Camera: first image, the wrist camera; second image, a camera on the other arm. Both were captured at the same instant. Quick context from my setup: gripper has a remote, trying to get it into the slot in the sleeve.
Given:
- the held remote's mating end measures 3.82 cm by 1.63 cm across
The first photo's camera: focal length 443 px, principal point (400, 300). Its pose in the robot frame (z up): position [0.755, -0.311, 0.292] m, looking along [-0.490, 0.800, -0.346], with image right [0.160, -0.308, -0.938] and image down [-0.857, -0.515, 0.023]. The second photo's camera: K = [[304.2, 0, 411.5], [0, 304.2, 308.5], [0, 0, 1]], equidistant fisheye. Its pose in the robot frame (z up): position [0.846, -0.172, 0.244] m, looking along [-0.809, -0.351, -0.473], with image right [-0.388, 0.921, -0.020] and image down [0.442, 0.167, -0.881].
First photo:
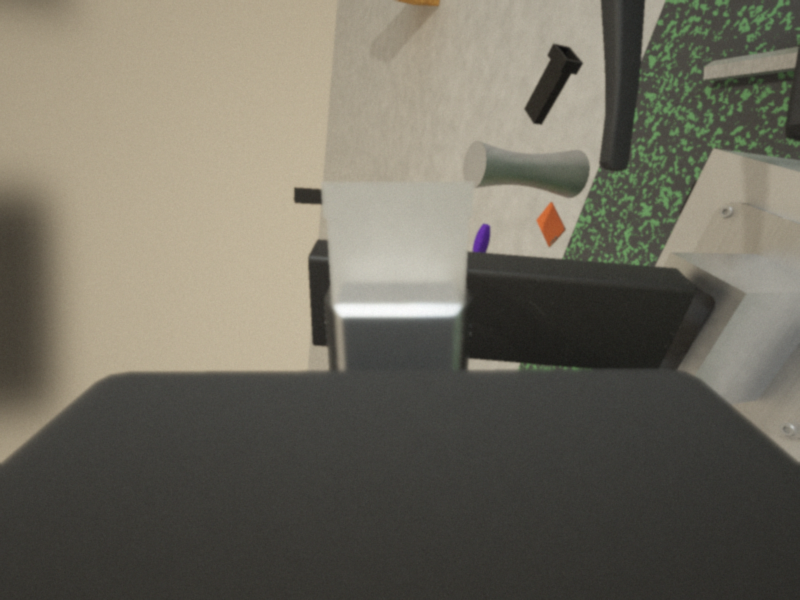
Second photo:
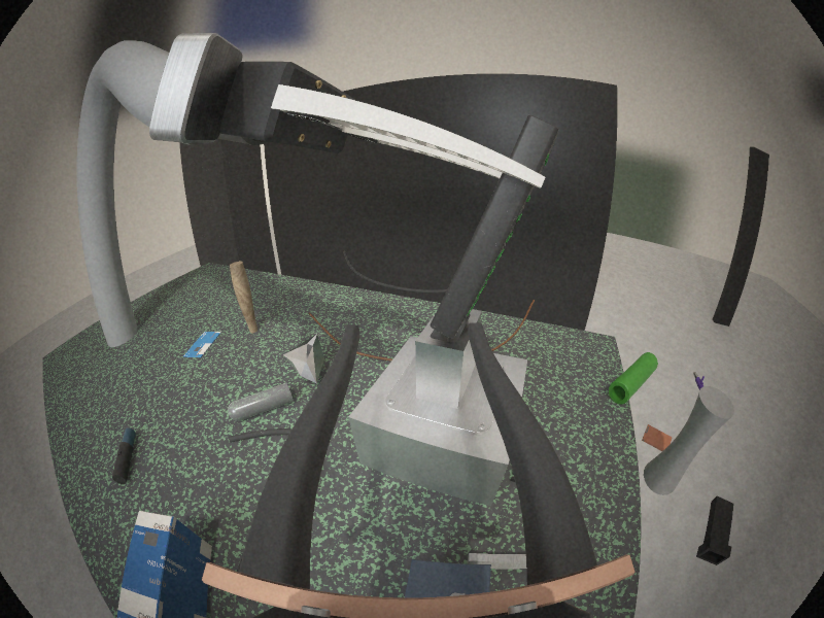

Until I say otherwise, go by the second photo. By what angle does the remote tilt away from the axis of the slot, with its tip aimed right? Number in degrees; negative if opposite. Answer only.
-22

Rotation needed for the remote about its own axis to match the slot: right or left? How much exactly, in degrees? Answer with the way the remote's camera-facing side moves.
1 degree right

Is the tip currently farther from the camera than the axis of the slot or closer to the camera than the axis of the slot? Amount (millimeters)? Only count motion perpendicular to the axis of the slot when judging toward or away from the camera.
4.9 mm closer

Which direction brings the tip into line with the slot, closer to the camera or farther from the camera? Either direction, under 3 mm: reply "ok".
Farther

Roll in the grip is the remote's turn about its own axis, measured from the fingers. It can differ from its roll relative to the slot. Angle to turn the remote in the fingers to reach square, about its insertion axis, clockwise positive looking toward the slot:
-10°
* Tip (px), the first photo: (665, 322)
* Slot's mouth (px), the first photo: (670, 333)
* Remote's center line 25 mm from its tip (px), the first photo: (596, 316)
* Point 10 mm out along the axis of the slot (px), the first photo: (650, 334)
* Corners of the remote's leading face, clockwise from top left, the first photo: (675, 267), (697, 289), (656, 375), (639, 349)
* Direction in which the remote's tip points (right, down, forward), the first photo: [1.00, 0.08, -0.02]
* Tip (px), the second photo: (449, 321)
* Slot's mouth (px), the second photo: (451, 324)
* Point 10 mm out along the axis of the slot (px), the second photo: (452, 311)
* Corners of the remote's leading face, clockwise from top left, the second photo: (447, 305), (466, 316), (451, 339), (429, 326)
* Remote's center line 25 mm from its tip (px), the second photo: (466, 288)
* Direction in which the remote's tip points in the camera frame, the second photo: [-0.35, 0.80, 0.49]
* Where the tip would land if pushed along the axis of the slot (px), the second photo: (449, 328)
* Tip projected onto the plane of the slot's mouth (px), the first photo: (676, 321)
